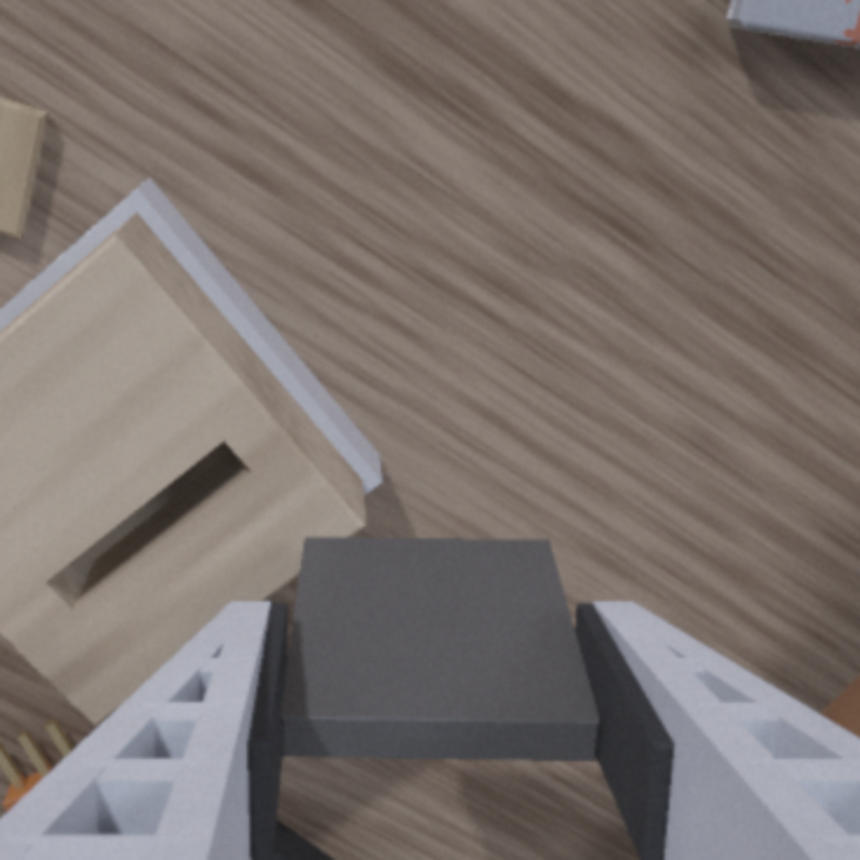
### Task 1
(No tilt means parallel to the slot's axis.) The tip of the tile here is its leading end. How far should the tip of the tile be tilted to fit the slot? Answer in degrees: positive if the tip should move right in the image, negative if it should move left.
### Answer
-2°

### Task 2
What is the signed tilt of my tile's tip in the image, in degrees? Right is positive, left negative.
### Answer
2°

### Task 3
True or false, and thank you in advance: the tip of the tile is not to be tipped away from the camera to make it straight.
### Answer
False

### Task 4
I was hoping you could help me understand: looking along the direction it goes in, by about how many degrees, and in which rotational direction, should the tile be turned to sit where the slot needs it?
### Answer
39° counterclockwise

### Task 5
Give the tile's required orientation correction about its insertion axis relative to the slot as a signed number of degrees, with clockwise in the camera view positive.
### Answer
-39°

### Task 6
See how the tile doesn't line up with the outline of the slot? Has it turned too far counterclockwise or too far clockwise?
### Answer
clockwise

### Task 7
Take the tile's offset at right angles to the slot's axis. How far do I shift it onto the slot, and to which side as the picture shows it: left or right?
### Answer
35 mm to the left
